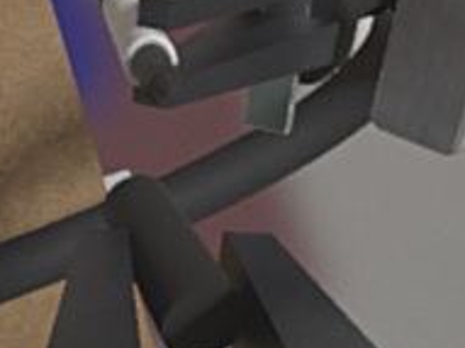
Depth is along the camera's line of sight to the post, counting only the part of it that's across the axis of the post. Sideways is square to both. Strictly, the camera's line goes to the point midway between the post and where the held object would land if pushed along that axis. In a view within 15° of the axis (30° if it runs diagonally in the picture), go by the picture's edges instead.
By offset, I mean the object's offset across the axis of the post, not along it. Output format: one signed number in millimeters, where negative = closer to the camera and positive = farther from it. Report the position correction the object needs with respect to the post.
-6
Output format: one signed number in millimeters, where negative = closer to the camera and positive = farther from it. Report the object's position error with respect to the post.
6
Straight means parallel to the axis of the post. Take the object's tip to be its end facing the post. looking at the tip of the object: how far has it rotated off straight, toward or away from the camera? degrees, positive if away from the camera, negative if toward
-4°
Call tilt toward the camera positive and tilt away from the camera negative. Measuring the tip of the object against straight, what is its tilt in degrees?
+4°
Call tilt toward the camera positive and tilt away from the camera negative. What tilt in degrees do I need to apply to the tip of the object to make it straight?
-4°
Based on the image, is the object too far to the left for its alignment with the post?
Yes
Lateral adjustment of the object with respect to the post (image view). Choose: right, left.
Right
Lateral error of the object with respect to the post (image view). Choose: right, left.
Left
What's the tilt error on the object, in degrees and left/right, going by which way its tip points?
8° left
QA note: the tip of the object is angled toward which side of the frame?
Left
